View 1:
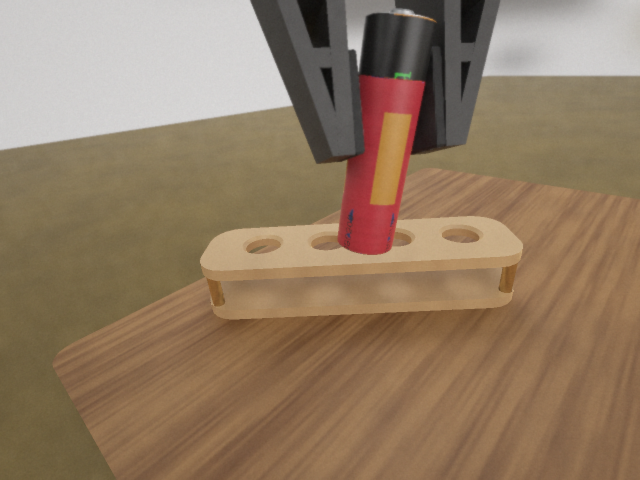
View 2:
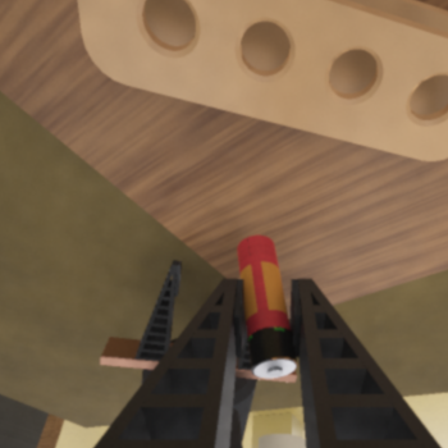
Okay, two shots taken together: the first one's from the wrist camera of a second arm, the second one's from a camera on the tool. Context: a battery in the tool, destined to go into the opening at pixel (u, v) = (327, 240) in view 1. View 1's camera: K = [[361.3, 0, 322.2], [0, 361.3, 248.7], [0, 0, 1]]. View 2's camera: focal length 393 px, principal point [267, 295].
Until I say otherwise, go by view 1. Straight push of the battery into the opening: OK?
No. Swing the battery's rear end 9° left and 2° toward the camera, pivoting on its leading end. Shift the battery 12 mm left and 56 mm away from the camera. Then guide it straight in.
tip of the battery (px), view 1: [364, 243]
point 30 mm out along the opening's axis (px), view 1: [323, 172]
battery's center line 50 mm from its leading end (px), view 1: [400, 18]
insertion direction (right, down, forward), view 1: [0.07, 0.88, 0.48]
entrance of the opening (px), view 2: [265, 52]
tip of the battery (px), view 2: [255, 247]
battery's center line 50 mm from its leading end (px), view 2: [274, 369]
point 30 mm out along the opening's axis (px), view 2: [260, 107]
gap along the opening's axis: 27 mm
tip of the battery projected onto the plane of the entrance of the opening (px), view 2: [259, 199]
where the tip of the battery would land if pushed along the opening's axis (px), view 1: [365, 323]
